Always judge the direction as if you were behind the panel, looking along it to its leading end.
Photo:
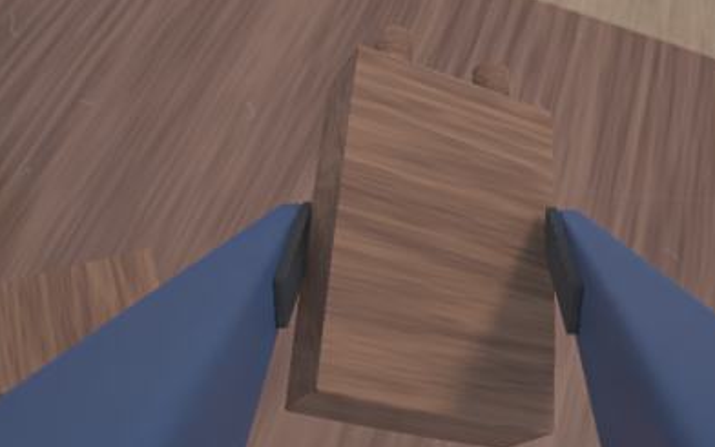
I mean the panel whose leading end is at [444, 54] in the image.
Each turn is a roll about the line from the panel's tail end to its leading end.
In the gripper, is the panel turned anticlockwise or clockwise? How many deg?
Clockwise, 26 degrees
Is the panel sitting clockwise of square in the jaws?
Yes
